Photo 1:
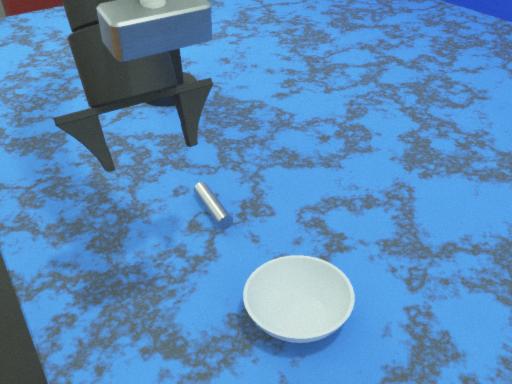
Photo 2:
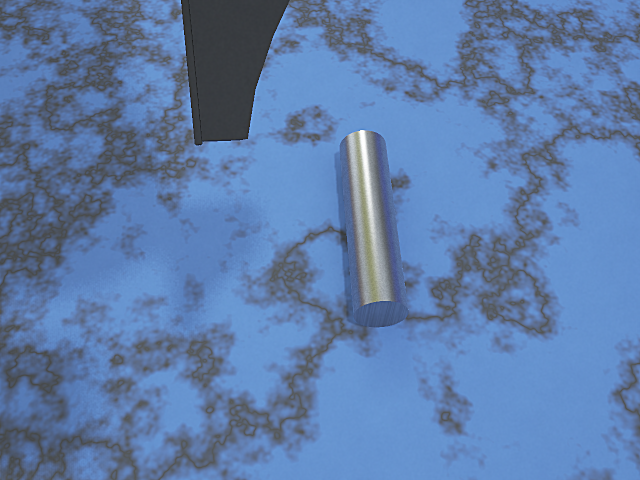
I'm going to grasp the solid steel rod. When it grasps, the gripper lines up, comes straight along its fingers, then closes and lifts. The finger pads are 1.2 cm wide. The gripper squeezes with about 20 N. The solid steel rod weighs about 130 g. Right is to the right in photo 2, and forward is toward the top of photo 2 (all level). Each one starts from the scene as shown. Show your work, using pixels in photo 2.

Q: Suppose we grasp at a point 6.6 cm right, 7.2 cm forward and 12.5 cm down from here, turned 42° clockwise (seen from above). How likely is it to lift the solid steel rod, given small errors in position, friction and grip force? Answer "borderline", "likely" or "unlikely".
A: Open fingertips: (284, 191) and (443, 290)
Their height above the table: 1.5 cm
Way in: clear.
The fingers overlap it by 0.6 cm from their tips.
They meet a corner or a slope.
That's too steep for friction to hold.
Answer: unlikely

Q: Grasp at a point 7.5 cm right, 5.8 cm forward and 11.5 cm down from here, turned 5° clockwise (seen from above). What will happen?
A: Open fingertips: (289, 256) and (495, 261)
Their height above the table: 2.4 cm
Way in: clear.
Between the pads: nothing. They close 0.5 cm short of it.
Answer: The fingers miss it, and close on air.

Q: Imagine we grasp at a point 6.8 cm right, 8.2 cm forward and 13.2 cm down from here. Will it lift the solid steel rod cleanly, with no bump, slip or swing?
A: Open fingertips: (269, 232) and (451, 224)
Their height above the table: 0.7 cm
Way in: clear.
The fingers overlap it by 1.4 cm from their tips.
Width at the pads: 1.7 cm
Once gripped, the pads press on it head-on.
Weight: about 130 g
Center of mass: (371, 223)
The pads can hold that.
Answer: Yes

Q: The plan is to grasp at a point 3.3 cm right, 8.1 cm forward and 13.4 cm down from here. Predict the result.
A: Open fingertips: (167, 234) and (352, 225)
Their height above the table: 0.6 cm
Way in: a finger hits the solid steel rod at (365, 178).
Answer: A finger hits the solid steel rod on the way in.

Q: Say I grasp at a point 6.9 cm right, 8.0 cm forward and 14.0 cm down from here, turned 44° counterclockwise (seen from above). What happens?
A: Open fingertips: (303, 303) and (416, 192)
Their height above the table: 0.0 cm
Way in: a finger hits the table at (404, 182).
Answer: A finger hits the table on the way in.
